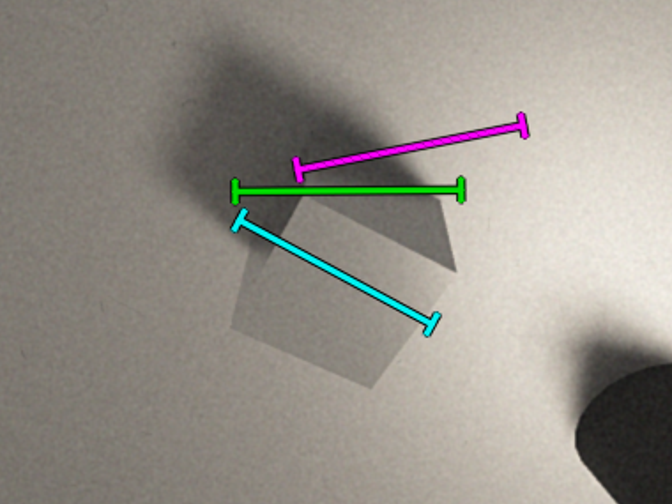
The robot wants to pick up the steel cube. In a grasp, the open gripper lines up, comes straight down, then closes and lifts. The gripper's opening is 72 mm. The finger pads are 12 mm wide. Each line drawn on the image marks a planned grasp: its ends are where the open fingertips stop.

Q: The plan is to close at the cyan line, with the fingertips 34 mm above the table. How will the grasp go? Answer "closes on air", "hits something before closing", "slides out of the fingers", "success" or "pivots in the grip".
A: success
